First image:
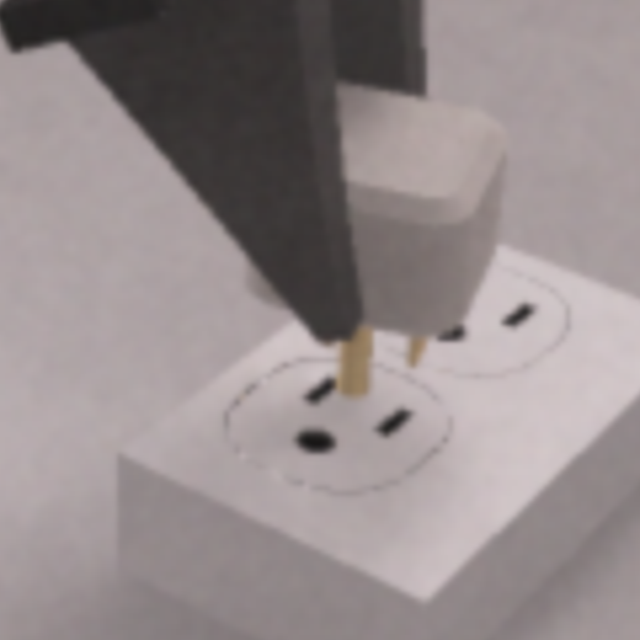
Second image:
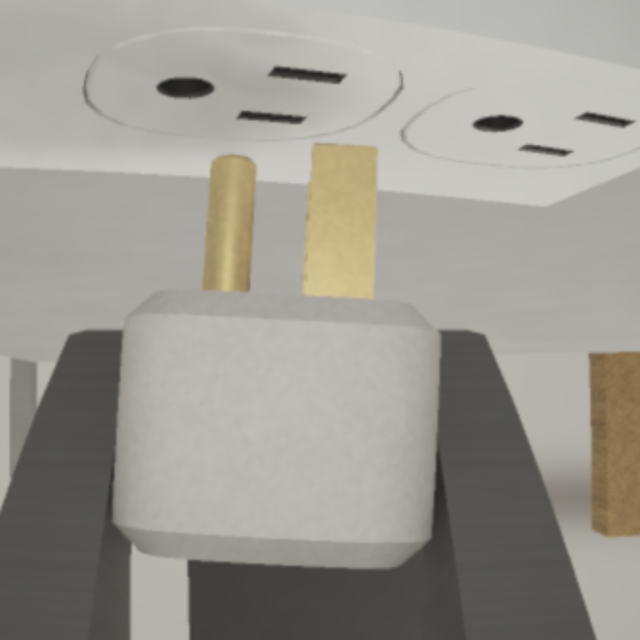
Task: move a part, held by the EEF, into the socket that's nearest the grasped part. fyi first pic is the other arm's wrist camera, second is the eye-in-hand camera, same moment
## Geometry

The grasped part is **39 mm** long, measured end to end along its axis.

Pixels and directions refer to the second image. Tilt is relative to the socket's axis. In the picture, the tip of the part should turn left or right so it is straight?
left

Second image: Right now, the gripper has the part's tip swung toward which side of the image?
Right

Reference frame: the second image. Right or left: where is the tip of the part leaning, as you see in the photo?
right

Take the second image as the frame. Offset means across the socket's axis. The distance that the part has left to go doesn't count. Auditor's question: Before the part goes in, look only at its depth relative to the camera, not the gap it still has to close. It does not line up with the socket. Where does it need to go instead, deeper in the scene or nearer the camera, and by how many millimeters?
Nearer the camera, 2 mm

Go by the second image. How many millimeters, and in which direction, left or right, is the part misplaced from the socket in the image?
5 mm, right
